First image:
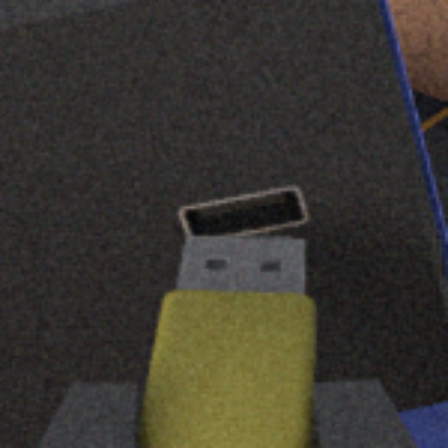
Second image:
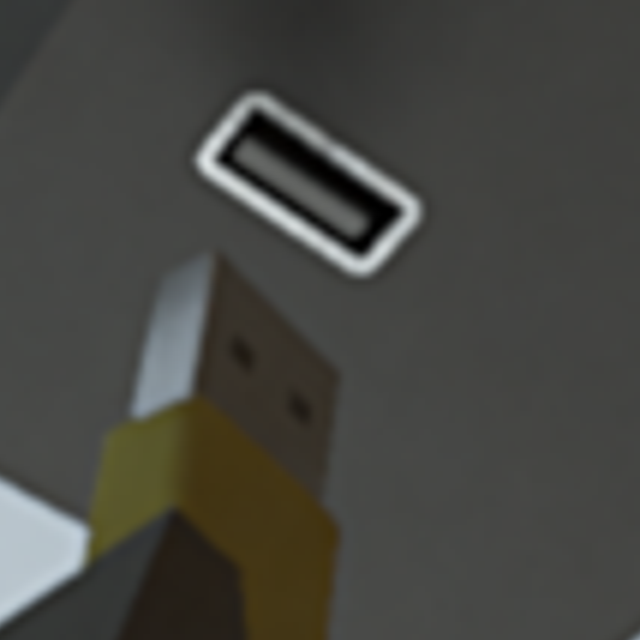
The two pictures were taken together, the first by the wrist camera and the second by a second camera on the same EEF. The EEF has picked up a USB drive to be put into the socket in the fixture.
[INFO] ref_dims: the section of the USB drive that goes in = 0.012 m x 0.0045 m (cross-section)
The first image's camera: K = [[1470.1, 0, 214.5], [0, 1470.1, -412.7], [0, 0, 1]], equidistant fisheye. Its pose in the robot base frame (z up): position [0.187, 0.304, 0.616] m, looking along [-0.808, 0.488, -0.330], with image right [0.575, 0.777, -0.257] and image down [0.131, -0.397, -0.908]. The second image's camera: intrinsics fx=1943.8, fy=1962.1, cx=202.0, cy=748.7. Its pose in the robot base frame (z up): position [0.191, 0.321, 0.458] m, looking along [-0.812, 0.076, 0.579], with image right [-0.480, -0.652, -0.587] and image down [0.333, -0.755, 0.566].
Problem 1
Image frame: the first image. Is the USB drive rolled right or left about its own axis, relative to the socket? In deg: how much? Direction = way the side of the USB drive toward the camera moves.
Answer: 14° right

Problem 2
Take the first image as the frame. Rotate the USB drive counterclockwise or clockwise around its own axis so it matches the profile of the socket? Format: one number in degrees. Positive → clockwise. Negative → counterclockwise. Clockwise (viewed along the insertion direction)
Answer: -14

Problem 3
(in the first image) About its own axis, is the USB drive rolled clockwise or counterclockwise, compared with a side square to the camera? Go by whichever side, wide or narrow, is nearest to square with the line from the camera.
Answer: Counterclockwise

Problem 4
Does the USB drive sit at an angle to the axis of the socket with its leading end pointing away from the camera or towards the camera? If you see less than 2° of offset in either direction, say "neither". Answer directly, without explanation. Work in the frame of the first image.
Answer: Away

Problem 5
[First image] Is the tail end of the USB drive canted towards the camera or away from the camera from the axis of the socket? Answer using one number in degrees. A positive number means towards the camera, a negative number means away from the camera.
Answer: 14

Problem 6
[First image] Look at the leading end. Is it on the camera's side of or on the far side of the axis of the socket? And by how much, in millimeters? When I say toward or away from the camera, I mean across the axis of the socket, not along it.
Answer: 4.8 mm to the camera's side

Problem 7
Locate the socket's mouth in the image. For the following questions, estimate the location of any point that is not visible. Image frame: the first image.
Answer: (243, 215)

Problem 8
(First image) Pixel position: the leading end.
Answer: (246, 254)

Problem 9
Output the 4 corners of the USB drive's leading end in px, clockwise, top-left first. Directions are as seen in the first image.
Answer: (186, 233), (306, 237), (305, 273), (186, 270)

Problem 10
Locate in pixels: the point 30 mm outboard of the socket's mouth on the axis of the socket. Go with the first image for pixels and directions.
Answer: (249, 432)

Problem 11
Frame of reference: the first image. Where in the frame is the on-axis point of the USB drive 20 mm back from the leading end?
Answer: (233, 370)

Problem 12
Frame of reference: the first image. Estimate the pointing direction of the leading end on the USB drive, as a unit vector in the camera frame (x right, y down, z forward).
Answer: [0.07, -0.11, 0.99]

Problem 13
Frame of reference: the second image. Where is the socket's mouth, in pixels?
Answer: (310, 185)

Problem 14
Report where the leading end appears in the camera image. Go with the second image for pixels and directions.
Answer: (253, 324)

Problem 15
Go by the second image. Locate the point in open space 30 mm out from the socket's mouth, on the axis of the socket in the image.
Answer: (332, 488)

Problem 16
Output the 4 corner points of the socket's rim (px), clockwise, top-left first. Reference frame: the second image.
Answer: (254, 99), (412, 209), (362, 266), (205, 161)

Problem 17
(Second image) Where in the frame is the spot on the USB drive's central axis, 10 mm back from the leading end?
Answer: (231, 453)

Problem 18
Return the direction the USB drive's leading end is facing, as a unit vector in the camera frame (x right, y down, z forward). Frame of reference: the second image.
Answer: [0.14, -0.84, 0.53]

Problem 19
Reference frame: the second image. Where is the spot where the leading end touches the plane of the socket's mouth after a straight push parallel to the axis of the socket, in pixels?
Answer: (250, 229)

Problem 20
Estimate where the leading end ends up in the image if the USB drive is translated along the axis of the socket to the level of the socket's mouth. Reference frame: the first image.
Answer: (244, 184)

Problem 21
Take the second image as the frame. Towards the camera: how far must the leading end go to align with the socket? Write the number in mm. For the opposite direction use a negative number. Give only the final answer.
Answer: 2.7

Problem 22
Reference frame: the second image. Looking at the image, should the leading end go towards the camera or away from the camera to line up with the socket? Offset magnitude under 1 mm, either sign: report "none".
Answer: Towards
